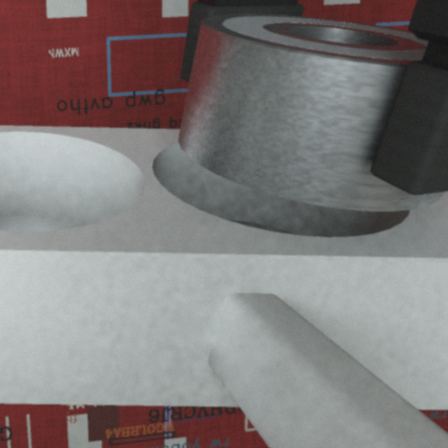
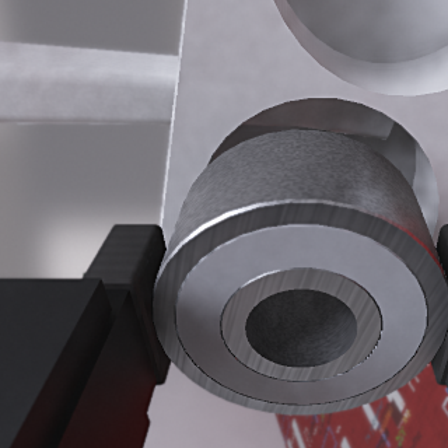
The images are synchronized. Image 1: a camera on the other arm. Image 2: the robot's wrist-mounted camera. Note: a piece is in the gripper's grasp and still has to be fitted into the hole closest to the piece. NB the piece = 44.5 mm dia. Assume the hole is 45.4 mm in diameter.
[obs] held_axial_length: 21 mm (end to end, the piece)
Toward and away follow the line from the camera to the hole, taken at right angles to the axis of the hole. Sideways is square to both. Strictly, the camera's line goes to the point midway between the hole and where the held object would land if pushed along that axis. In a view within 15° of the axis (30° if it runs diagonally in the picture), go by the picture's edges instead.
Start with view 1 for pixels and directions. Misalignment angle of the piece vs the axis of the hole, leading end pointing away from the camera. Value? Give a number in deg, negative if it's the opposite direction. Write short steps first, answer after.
If it were straight, the piece would be seen about 71° from end-on
It's seen about 73° from end-on
Its tail end leans 73 - 71 = 2° further from the camera, so its leading end points nearer to the camera
Answer: -2

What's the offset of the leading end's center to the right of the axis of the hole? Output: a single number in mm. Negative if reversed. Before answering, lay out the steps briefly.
Leading end at x=302, y=155, hole at x=273, y=177
Gap along the axis ≈ 5.4 mm
Pushed straight in, it lands at x=294, y=183
Its miss has a component of 22.0 px to the right
Scale that way ≈ 5.75 px/mm
Offset = 22.0 / 5.75 = 3.8 mm
Answer: 3.8

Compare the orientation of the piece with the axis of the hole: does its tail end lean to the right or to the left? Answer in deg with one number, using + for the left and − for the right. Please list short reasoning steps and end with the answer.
Leading end at x=302, y=155
20 mm back along its center line: x=338, y=41
If it were straight, that would be at x=333, y=41
The difference has a component of 4.2 px to the right
At about 6.71 px/mm, that's 4.2 / 6.71 = 0.6 mm
Its tail end leans asin(0.6 / 20) = 2° that way, so its leading end points to the left
Answer: -2

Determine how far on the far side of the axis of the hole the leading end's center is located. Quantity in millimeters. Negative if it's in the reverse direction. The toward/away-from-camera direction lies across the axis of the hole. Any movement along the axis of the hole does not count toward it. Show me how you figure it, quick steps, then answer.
View 1: leading end at x=302, y=155, hole at x=273, y=177
View 2: leading end at x=300, y=249, hole at x=317, y=223
Let g be the gap along the axis, d the offset away from view 1's camera, and s the offset to the right in view 1
s ≈ 3.8 mm
In view 1 it looks 4.7 mm out along the axis: 0.93 g + 0.36 d - 0.01 s = 4.7
In view 2 it looks -3.3 mm across the axis (right is positive): 0.67 d - 0.74 s = -3.3
Solving: g = 5.4 mm, d = -0.7 mm
Answer: -0.7
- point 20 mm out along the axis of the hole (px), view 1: x=300, y=71
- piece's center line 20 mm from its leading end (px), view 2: x=301, y=326
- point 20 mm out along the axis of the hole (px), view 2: x=321, y=288
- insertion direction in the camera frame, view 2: [0.00, -0.65, 0.76]
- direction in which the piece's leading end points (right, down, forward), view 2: [0.00, -0.68, 0.74]
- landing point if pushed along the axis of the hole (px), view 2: x=300, y=234
